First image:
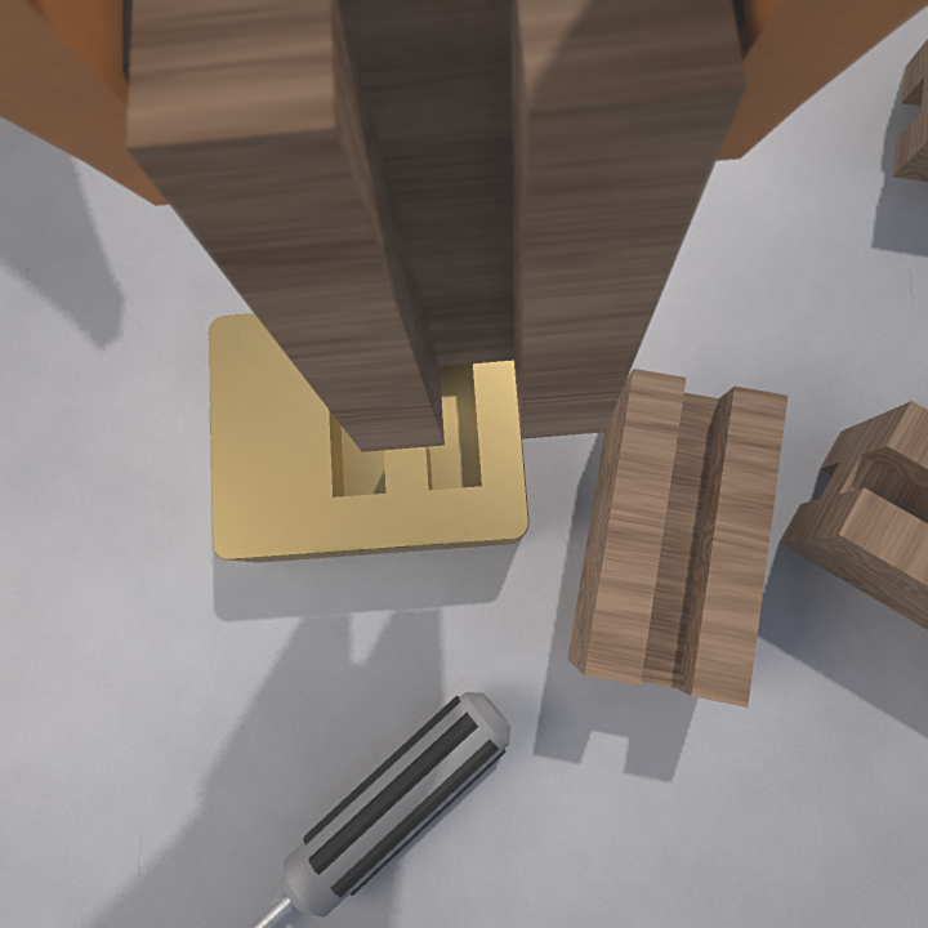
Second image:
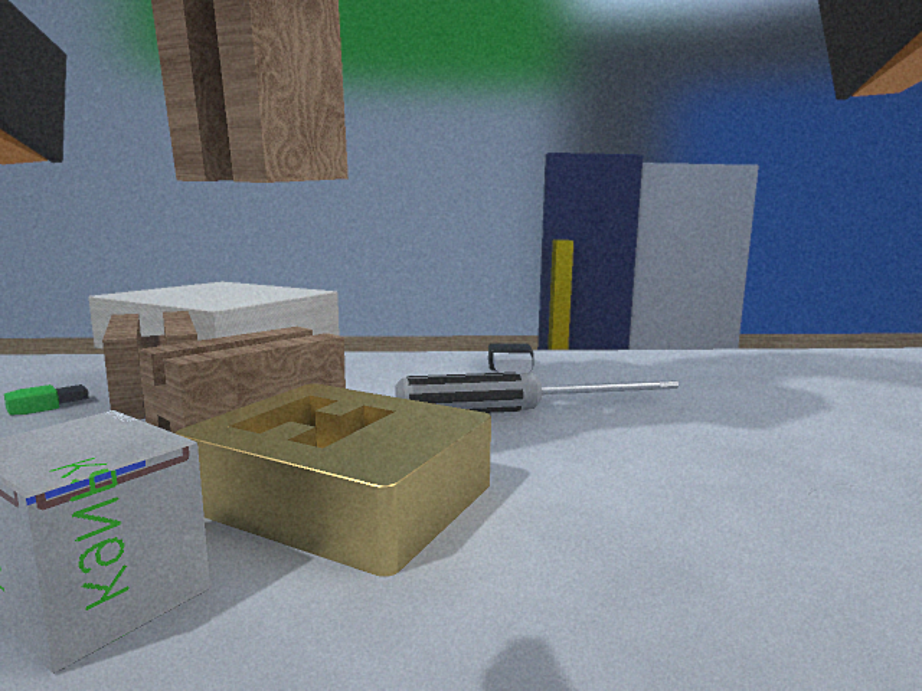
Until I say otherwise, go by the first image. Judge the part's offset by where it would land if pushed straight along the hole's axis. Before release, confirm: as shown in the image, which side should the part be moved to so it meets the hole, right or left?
Left
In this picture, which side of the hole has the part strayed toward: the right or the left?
It has strayed toward the right.
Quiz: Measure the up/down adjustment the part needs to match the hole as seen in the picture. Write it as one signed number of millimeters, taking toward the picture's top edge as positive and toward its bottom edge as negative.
+2 mm
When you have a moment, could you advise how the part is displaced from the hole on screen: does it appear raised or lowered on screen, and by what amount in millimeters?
Lowered, 2 mm
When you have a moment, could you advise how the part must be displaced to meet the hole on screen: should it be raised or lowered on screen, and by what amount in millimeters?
Raised, 2 mm
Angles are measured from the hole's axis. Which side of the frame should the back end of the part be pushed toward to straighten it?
Right
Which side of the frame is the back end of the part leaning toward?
Left
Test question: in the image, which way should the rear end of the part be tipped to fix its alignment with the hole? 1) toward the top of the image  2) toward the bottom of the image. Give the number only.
2
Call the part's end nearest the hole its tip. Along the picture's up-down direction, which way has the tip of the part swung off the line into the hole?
Downward
